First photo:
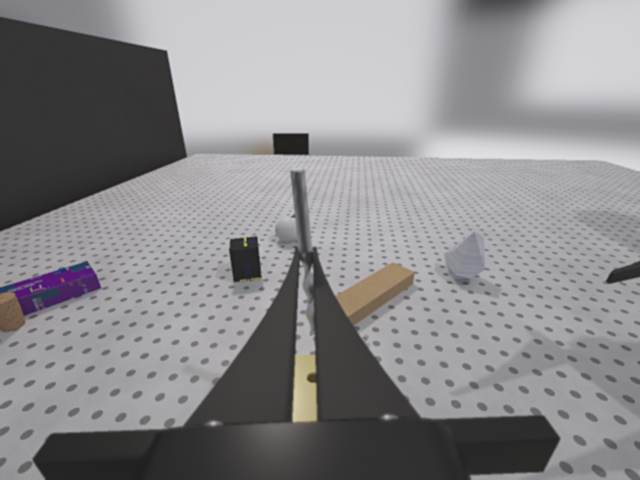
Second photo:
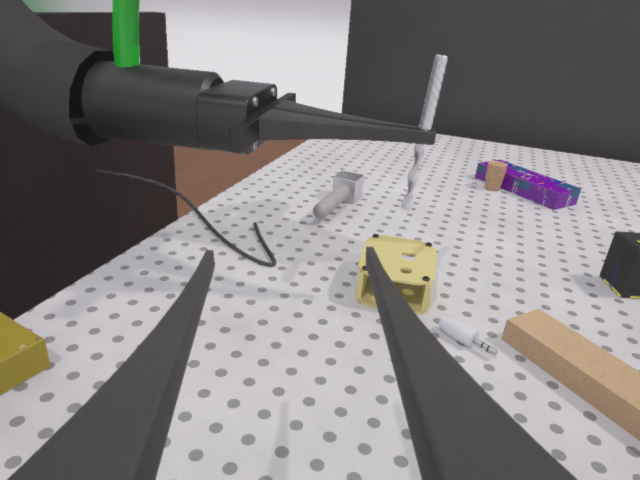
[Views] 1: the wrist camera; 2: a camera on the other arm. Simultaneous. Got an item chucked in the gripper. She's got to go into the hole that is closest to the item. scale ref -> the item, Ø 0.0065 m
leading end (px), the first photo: (313, 332)
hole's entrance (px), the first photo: (313, 377)
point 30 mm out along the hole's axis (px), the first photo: (312, 338)
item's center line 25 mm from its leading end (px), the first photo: (309, 290)
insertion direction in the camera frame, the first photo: [0.01, 0.90, 0.43]
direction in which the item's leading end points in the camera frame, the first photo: [0.07, 0.93, 0.37]
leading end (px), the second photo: (405, 209)
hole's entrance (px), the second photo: (405, 270)
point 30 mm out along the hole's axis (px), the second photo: (413, 225)
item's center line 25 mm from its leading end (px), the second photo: (415, 167)
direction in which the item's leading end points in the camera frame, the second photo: [-0.15, 0.91, 0.39]
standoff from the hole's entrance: 40.1 mm
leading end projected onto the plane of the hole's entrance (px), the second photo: (396, 269)
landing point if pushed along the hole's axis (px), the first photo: (314, 385)

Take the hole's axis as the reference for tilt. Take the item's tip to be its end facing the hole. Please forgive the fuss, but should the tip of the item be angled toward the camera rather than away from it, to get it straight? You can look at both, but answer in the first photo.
No

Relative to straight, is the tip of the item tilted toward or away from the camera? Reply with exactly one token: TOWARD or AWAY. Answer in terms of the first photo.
TOWARD

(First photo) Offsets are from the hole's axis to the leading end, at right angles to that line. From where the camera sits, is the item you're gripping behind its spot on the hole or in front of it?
In front

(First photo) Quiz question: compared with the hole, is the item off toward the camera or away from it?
Toward it

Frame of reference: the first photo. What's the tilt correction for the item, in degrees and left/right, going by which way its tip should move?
4° left

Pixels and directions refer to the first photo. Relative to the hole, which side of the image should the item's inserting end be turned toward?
Left

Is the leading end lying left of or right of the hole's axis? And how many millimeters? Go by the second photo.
5.7 mm left

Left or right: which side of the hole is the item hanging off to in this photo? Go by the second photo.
left

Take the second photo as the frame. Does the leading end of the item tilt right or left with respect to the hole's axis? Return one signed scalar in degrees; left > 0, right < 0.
+4

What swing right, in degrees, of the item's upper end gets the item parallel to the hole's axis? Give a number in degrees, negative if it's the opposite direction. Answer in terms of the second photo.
-4
